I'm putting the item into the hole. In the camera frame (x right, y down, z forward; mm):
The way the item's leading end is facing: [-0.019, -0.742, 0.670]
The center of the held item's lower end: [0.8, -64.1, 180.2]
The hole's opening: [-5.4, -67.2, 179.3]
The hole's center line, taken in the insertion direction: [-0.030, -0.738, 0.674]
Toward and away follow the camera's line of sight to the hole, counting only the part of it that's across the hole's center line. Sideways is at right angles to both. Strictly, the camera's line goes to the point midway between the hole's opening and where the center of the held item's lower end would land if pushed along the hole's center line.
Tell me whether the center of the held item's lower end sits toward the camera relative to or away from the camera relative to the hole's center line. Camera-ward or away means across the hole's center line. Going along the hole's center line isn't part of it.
Away
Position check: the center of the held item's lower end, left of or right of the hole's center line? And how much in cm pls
Right, 0.6 cm
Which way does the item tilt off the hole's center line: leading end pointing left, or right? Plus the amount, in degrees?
Right, 1 degree
